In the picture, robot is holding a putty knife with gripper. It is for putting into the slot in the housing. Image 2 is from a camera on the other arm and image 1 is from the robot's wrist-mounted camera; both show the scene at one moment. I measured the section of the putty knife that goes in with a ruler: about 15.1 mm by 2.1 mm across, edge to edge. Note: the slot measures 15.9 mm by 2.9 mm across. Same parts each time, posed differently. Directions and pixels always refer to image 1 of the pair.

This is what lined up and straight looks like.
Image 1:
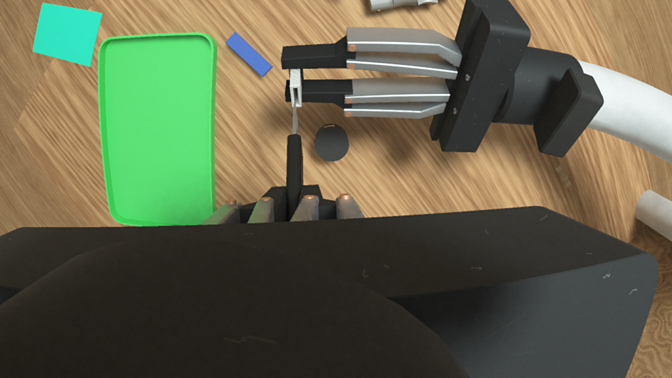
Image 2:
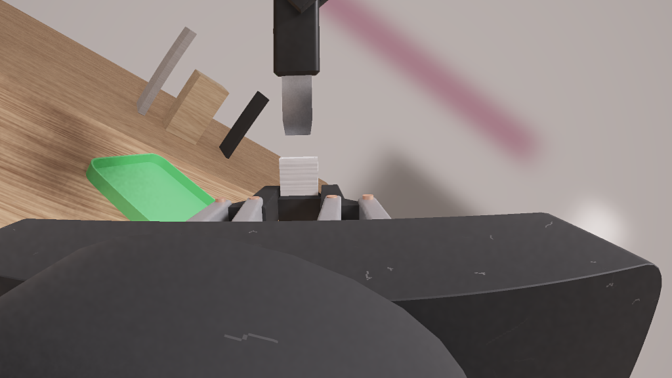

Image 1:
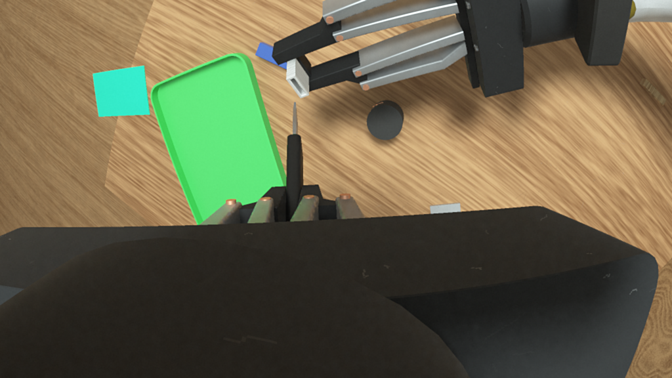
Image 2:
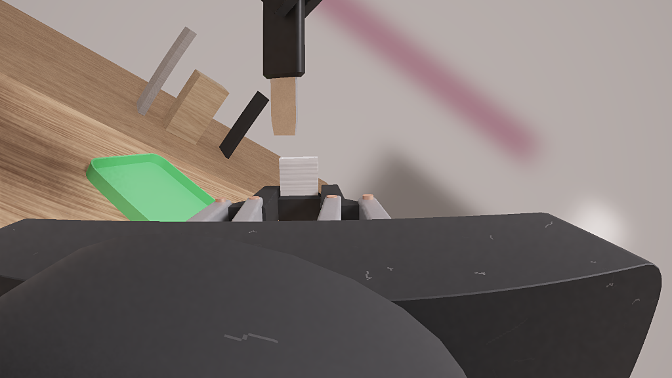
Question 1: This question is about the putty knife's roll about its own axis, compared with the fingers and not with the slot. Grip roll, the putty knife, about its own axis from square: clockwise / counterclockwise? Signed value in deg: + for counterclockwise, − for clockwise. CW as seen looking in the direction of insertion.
0.0

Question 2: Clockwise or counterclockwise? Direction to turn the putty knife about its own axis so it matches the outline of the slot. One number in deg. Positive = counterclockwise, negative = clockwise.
+24.8

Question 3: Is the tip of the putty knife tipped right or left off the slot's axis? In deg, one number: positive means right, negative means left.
+0.1
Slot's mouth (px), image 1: (297, 87)
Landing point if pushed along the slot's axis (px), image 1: (295, 97)
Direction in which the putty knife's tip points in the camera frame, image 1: [-0.06, -0.85, 0.53]

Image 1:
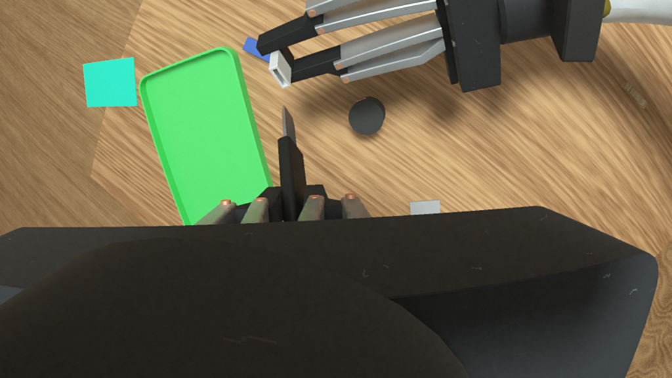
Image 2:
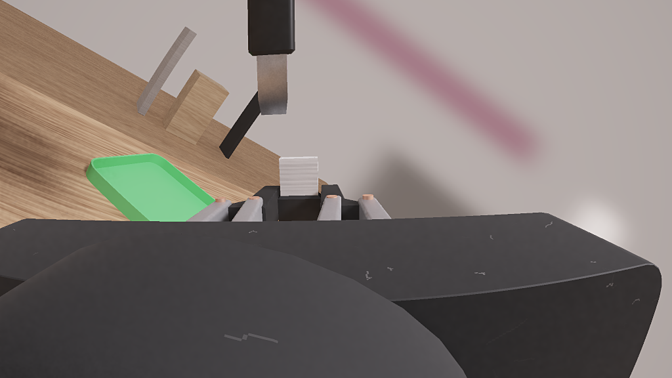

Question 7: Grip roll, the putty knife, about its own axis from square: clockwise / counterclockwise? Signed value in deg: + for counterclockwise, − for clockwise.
+20.4

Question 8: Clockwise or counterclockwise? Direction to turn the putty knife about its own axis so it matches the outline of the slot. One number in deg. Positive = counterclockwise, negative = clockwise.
+1.8

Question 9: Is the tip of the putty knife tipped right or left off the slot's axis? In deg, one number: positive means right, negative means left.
-4.4
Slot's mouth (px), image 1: (279, 77)
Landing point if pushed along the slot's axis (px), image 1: (288, 89)
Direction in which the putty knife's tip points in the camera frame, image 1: [-0.14, -0.83, 0.55]

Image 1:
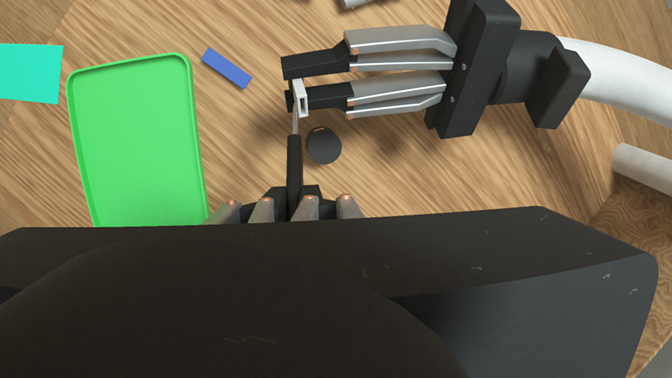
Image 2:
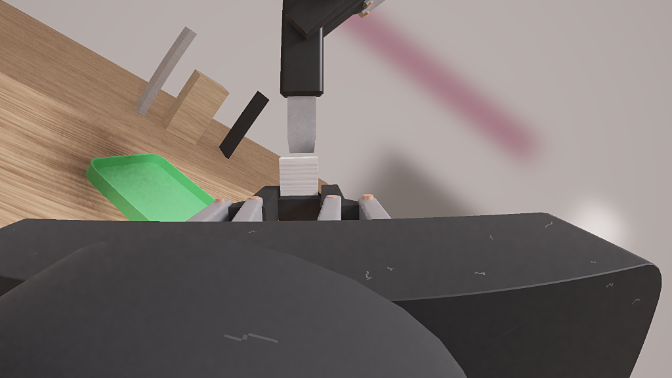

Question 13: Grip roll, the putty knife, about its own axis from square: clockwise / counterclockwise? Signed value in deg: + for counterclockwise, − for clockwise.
0.0

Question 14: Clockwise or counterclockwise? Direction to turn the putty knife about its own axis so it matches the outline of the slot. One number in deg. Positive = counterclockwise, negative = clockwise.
0.0

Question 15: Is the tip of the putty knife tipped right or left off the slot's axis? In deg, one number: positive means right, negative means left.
+10.9
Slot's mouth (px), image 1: (302, 107)
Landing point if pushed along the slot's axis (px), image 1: (295, 107)
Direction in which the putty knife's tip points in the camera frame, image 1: [-0.06, -0.85, 0.53]

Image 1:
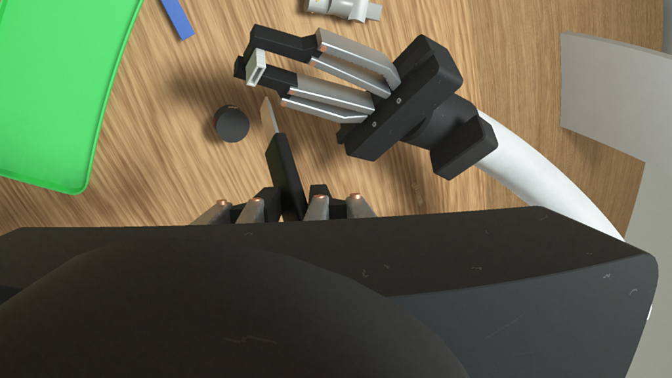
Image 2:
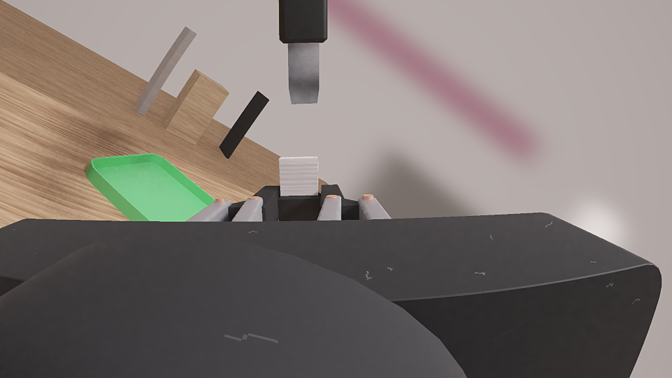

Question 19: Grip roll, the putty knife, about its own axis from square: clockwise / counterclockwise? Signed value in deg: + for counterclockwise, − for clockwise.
-24.7

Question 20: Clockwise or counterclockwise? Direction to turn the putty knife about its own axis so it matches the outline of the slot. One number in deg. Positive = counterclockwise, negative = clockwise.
-7.5

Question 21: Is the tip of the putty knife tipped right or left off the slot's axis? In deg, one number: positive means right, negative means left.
-8.4
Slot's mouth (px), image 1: (255, 76)
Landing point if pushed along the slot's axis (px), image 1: (261, 73)
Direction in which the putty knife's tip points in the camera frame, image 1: [-0.31, -0.88, 0.36]

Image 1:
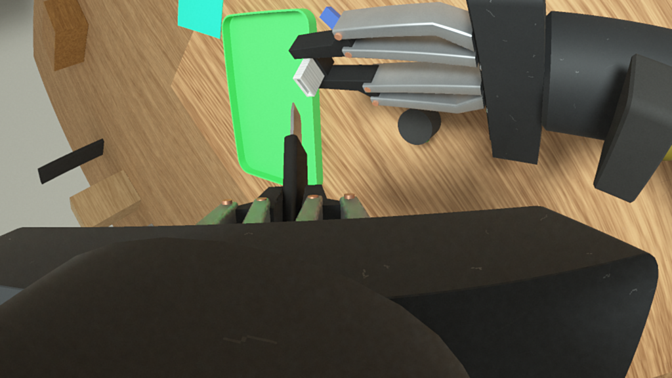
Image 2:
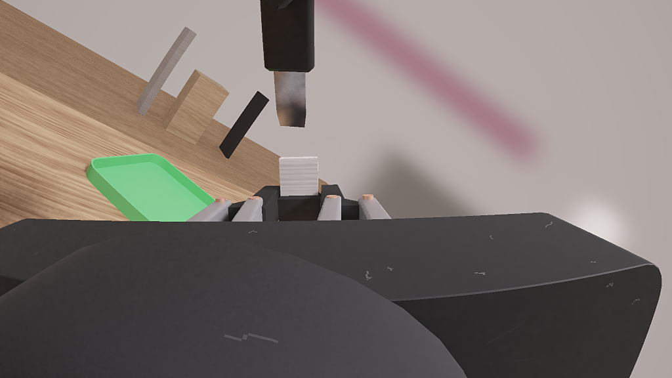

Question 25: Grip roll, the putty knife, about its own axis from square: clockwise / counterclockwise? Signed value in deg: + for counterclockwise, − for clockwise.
+15.4

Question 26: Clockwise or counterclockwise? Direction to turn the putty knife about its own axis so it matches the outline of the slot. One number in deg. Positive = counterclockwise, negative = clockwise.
+10.3

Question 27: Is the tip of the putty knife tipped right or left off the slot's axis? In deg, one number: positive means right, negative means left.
-17.6
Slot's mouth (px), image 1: (303, 87)
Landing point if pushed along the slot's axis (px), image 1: (305, 90)
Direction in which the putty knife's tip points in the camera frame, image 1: [-0.06, -0.85, 0.53]
